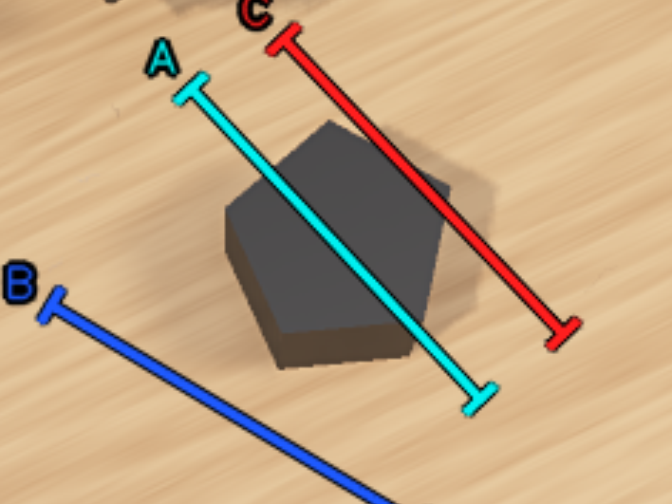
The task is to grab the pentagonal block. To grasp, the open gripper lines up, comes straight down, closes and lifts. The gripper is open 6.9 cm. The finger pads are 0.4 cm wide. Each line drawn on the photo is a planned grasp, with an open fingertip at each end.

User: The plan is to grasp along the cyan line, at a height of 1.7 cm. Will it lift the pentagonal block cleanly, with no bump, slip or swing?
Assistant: Yes.
